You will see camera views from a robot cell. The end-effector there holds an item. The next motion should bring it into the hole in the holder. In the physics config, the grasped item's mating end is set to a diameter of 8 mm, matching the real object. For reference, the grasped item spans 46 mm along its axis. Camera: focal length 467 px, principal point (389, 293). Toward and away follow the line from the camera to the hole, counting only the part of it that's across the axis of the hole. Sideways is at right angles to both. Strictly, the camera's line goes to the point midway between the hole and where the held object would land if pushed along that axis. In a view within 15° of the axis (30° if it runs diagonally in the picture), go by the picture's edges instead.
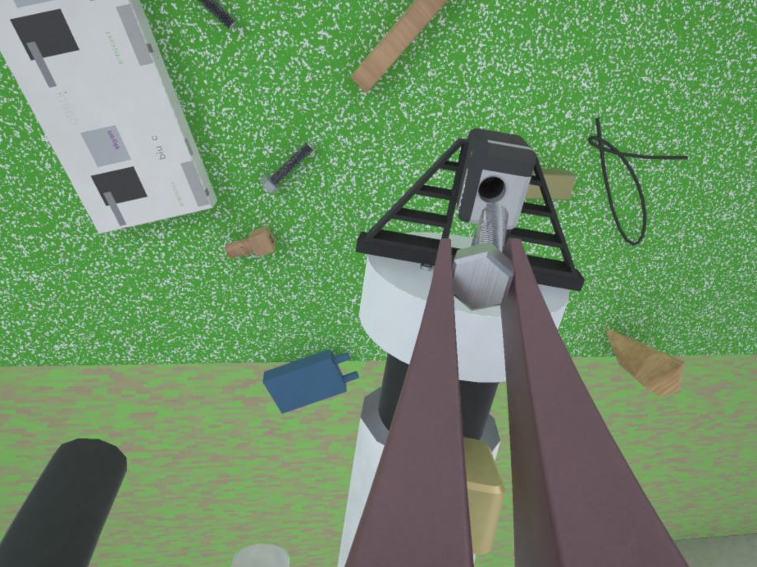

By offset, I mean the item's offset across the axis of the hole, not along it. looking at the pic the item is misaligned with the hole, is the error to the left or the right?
to the left

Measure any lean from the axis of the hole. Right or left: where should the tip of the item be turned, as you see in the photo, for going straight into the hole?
left

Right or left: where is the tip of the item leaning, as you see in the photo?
right

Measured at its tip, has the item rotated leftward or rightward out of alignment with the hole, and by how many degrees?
Rightward, 9°

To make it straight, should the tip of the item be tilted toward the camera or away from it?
The tip should be tilted 4° toward the camera.

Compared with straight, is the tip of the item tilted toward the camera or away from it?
The tip is tilted 4° away from the camera.

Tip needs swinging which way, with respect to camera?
Toward the camera.
